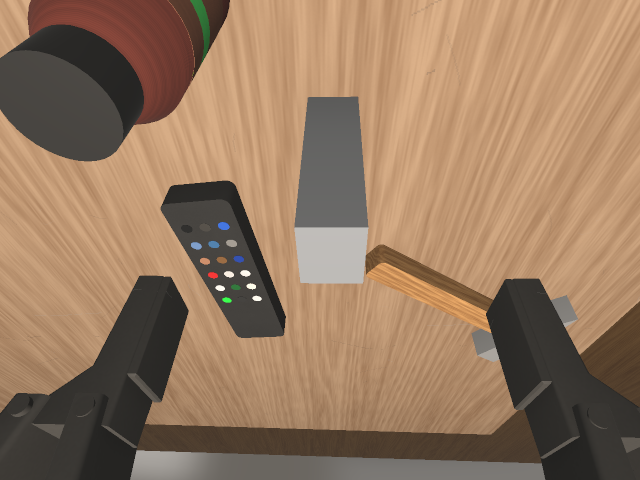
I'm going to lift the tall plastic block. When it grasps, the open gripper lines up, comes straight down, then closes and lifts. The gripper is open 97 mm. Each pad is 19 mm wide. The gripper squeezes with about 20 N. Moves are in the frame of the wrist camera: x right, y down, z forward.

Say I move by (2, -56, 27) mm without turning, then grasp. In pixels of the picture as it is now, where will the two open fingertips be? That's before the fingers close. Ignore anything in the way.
(212, 140) and (466, 138)

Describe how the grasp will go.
It slips out as the fingers close.

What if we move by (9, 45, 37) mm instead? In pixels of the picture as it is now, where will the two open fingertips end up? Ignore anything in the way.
(234, 391) and (473, 396)

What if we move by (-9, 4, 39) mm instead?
(192, 289) and (427, 291)
